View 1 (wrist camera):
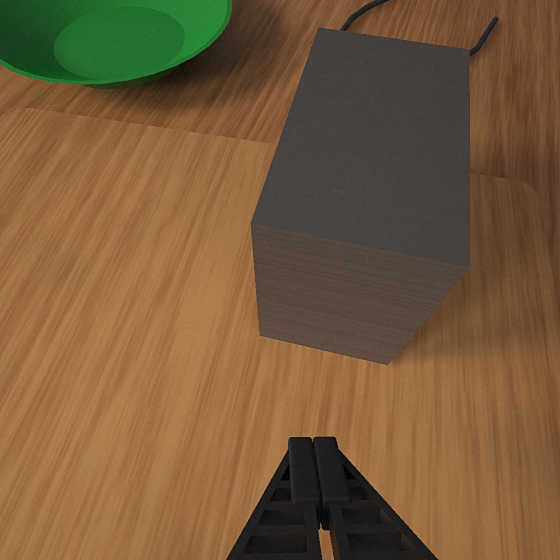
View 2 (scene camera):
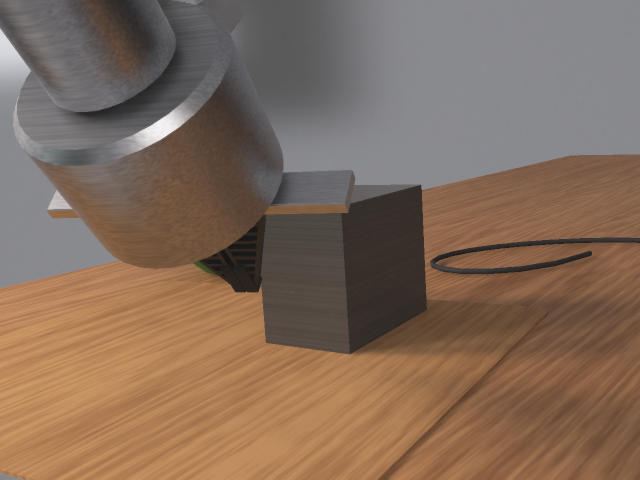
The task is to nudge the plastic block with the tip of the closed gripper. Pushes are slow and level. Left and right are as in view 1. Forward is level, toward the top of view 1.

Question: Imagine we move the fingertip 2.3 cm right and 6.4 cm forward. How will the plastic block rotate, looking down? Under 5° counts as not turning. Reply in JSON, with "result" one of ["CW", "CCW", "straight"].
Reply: {"result": "CCW"}

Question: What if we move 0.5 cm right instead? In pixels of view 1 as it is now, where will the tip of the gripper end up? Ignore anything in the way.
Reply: [330, 450]
